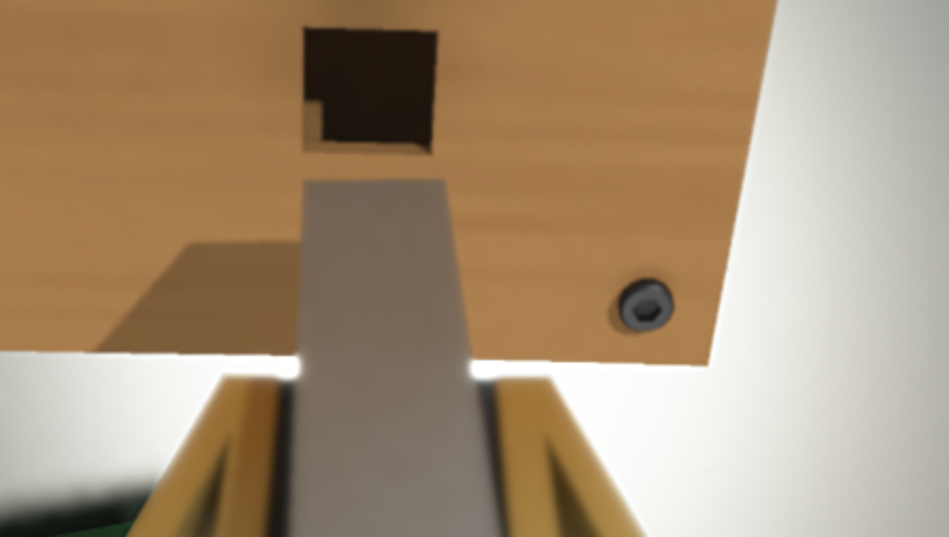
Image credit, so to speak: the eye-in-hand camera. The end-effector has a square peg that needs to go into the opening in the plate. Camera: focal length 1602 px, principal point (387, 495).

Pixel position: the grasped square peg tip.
(374, 244)

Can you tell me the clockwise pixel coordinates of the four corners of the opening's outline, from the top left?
(302, 26), (439, 30), (432, 156), (302, 152)

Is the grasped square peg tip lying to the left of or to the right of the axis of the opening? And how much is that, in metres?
0.0003 m right

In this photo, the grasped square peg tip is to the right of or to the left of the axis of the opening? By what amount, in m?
0.0003 m right

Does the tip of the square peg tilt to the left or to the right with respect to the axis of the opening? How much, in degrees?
1.1° left

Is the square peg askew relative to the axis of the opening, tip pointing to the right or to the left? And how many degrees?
1.1° left

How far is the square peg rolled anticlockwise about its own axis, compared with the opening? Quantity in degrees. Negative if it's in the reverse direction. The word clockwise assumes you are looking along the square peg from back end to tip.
2.0

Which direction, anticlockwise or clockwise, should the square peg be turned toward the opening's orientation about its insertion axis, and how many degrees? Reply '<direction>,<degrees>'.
clockwise,2.0

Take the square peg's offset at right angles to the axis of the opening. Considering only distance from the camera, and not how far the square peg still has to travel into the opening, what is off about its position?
It is too far from the camera

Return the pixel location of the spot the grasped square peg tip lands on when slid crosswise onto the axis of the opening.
(369, 176)

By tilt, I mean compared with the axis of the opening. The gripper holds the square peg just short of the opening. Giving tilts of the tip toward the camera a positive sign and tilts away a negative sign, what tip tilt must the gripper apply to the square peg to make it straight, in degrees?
+4.1°

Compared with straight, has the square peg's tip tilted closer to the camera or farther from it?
Farther from the camera.

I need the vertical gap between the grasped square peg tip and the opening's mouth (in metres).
0.0118

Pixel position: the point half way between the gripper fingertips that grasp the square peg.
(387, 403)

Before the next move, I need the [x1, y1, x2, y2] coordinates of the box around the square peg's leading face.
[302, 178, 444, 307]

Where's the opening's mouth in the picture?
(368, 93)

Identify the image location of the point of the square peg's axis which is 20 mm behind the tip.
(383, 412)

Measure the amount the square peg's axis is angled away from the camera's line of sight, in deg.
25.2

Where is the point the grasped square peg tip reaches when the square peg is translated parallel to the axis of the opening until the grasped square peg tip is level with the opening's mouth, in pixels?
(373, 157)
